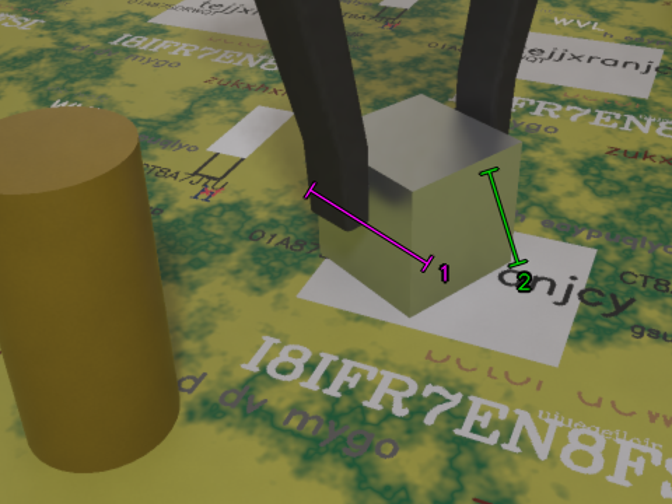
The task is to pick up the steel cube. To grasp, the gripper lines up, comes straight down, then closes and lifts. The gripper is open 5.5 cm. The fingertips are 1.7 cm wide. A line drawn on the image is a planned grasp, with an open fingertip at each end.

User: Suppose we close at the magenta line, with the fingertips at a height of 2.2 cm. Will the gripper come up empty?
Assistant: No
